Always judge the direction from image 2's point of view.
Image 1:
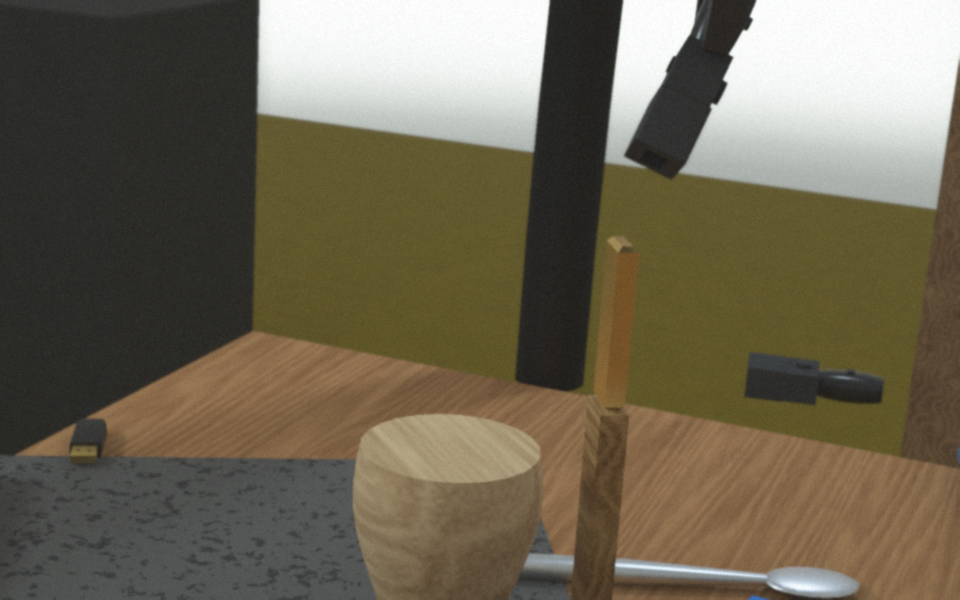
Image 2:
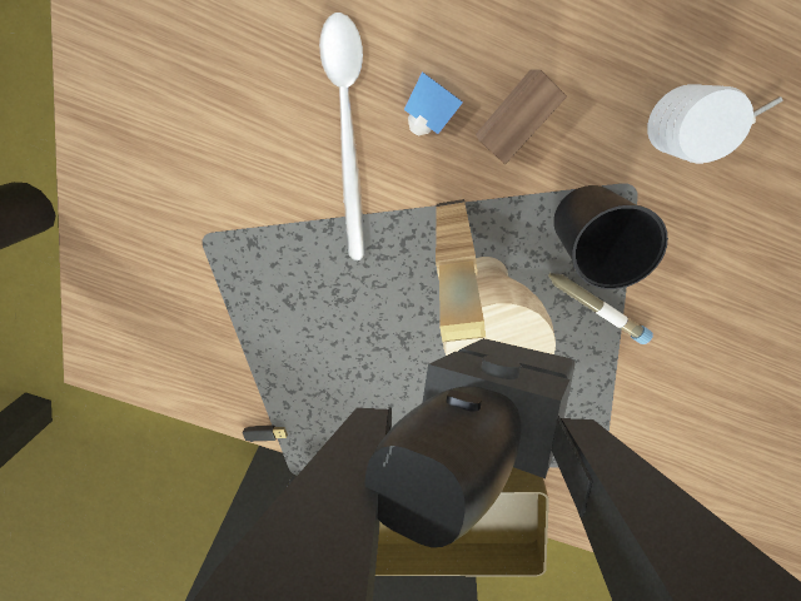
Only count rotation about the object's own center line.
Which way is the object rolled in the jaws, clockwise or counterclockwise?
Clockwise

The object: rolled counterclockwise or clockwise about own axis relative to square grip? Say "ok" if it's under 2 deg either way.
Clockwise
